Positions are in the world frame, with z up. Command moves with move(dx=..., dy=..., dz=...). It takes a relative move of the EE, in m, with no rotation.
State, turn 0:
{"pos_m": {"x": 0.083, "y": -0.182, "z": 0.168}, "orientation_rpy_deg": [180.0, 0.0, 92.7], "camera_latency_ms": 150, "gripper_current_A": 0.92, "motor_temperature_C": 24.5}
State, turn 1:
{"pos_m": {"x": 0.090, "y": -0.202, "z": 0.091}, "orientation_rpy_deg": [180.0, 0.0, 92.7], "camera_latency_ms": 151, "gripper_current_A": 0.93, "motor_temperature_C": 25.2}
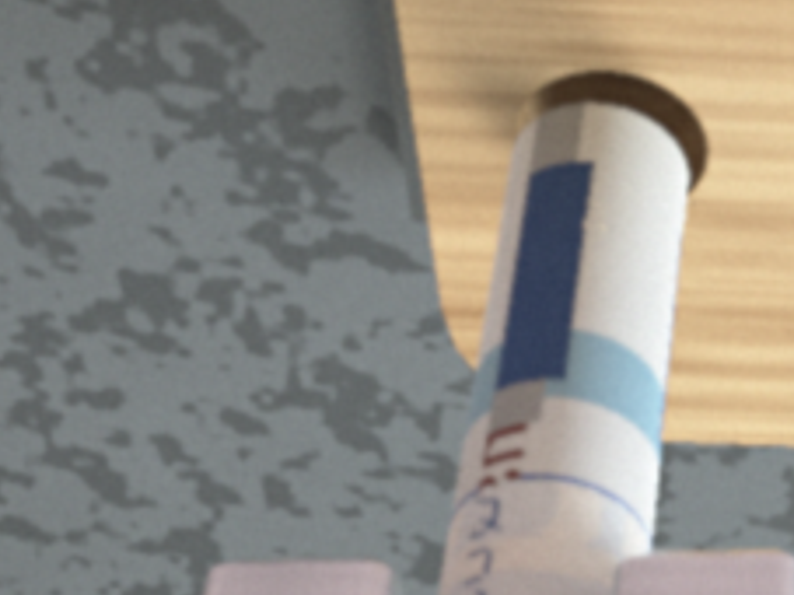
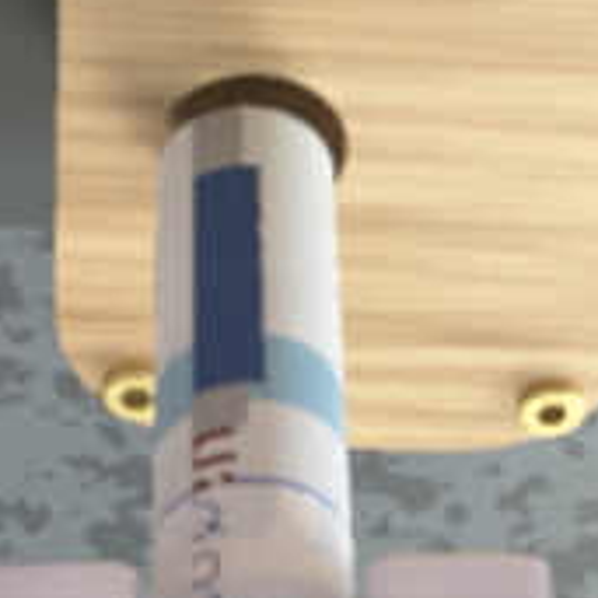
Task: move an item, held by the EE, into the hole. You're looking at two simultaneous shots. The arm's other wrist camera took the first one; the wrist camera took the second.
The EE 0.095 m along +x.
move(dx=0.095, dy=0.000, dz=0.000)
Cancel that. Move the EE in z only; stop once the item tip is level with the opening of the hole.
move(dx=0.000, dy=0.000, dz=-0.002)
